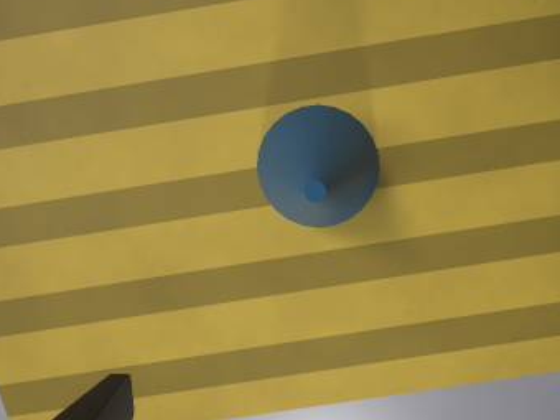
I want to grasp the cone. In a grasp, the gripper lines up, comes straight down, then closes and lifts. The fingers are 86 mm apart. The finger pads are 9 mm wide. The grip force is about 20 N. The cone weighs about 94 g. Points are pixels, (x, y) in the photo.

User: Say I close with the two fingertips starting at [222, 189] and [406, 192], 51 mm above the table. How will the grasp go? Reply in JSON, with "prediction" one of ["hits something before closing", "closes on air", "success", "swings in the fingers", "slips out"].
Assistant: {"prediction": "success"}
